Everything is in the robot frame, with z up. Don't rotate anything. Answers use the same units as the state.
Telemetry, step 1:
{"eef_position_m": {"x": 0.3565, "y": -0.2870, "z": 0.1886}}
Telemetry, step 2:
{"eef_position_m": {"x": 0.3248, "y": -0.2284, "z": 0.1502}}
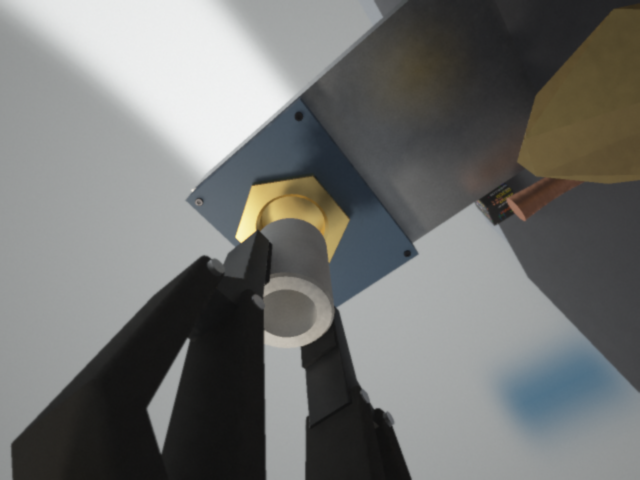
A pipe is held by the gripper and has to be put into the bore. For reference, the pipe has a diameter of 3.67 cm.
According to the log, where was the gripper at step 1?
{"x": 0.3565, "y": -0.2870, "z": 0.1886}
